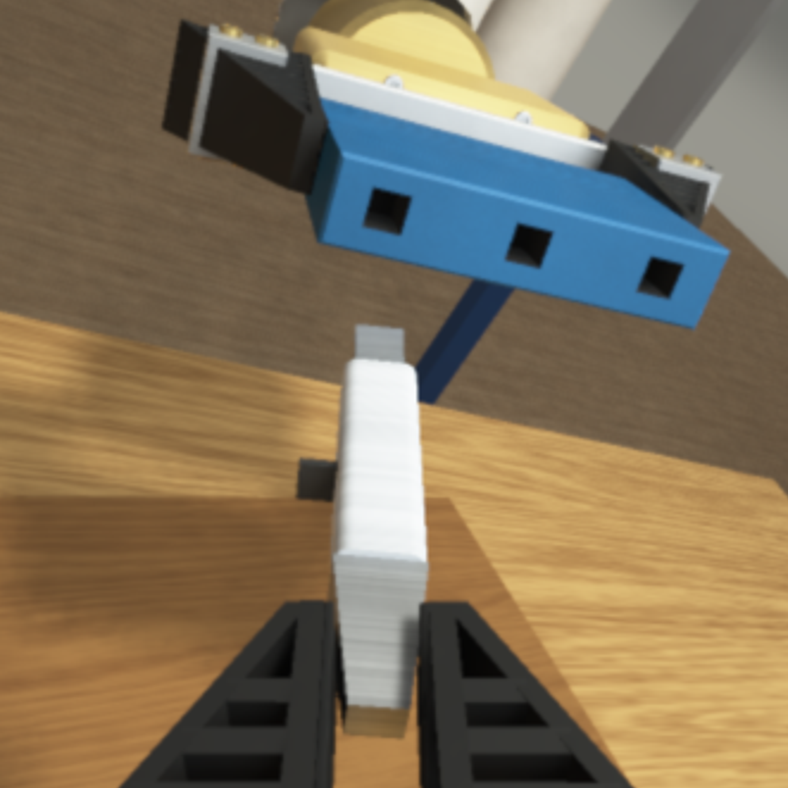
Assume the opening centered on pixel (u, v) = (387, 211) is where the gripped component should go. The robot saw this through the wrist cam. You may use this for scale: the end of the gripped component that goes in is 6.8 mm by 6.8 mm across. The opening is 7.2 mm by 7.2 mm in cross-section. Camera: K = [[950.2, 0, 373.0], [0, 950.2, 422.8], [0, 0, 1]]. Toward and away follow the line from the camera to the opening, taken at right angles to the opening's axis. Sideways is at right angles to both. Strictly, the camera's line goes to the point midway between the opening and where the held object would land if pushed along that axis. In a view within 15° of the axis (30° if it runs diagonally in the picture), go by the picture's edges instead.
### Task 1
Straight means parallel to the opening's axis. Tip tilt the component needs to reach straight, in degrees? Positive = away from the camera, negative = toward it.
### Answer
+4°

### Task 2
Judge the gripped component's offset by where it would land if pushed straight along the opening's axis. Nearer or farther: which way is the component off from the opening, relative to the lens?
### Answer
Farther

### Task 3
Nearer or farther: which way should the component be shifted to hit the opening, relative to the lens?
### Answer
Nearer

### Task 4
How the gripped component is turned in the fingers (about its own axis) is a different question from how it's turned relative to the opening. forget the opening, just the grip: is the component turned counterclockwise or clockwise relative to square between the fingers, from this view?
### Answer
clockwise

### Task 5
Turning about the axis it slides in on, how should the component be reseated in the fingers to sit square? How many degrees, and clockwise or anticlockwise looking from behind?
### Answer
7 degrees anticlockwise

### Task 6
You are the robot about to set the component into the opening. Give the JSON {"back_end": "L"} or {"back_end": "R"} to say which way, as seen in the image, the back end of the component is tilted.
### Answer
{"back_end": "L"}

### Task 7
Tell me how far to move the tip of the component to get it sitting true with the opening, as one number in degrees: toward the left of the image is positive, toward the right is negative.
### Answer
10°

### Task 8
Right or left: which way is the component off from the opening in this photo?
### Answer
It's off to the left.

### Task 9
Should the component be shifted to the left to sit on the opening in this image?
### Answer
No

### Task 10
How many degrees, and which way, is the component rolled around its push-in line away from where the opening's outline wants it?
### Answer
9° counterclockwise.

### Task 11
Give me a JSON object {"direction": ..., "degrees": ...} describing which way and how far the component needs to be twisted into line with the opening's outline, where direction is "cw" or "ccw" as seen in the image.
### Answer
{"direction": "cw", "degrees": 9}

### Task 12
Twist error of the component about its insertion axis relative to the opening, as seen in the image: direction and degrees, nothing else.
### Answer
counterclockwise 9°
